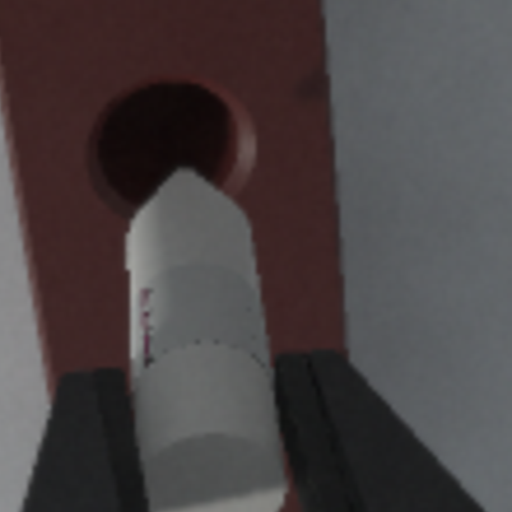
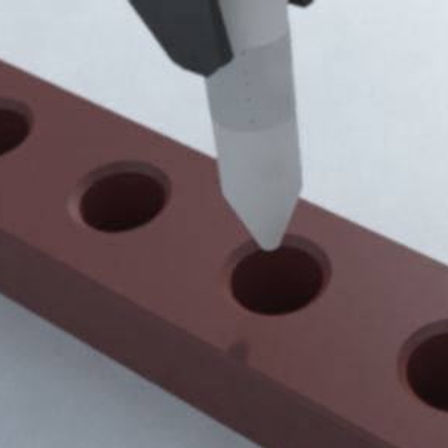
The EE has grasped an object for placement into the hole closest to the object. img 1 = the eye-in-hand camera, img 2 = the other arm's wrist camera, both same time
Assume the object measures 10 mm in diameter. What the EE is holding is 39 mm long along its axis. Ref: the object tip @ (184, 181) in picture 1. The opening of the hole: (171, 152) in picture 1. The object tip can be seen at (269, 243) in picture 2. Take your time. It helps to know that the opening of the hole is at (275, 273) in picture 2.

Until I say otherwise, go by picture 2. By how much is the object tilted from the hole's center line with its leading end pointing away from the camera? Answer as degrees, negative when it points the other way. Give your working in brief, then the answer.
Leading end at (269, 243)
30 mm back along its center line: (242, 20)
If it were straight, that would be at (237, 41)
The difference has a component of 22.1 px away from the camera
At about 5.59 px/mm, that's 22.1 / 5.59 = 4.0 mm
Its back end leans asin(4.0 / 30) = 8° that way, so its leading end points towards the camera
Answer: -8
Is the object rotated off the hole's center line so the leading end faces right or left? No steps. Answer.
Left
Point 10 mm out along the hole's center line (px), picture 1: (189, 205)
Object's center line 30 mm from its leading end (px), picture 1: (204, 404)
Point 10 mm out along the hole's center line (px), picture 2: (266, 219)
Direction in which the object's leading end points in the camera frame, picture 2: [0.05, 0.67, 0.74]
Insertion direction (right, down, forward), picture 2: [0.06, 0.57, 0.82]
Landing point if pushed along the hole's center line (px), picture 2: (275, 275)
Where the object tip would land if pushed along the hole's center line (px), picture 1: (173, 151)
